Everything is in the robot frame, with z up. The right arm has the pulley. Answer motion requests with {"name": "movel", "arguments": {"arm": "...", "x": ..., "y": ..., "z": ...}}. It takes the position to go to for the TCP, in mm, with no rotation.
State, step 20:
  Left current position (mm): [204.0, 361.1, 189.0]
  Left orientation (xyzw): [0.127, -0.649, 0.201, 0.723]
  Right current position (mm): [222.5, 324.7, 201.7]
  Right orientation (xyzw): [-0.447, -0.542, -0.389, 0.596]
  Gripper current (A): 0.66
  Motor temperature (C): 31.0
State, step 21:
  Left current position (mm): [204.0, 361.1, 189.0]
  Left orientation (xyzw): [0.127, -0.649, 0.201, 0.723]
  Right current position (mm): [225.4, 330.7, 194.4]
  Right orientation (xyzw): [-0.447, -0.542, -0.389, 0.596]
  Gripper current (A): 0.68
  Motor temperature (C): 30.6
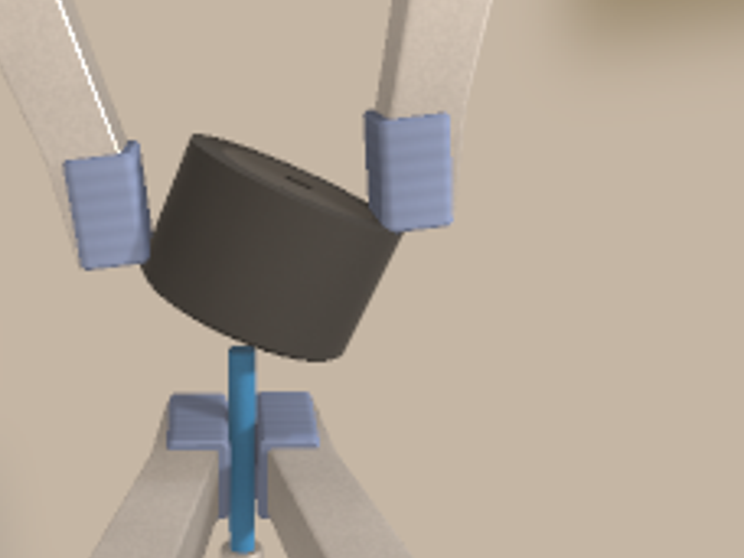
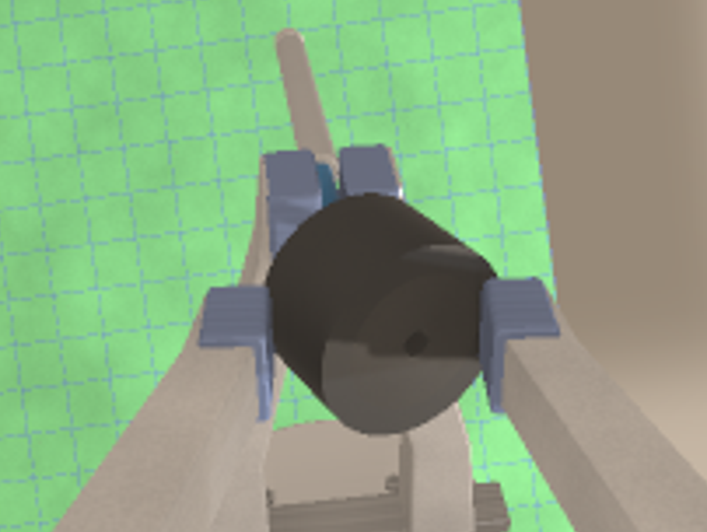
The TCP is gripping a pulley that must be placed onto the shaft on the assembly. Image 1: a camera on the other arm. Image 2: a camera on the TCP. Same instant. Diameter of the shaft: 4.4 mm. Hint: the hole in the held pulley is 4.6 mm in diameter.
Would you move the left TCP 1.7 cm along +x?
{"name": "movel", "arguments": {"arm": "left", "x": 221.0, "y": 361.1, "z": 189.0}}
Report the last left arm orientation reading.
[0.127, -0.649, 0.201, 0.723]
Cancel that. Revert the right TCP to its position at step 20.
{"name": "movel", "arguments": {"arm": "right", "x": 222.5, "y": 324.7, "z": 201.7}}
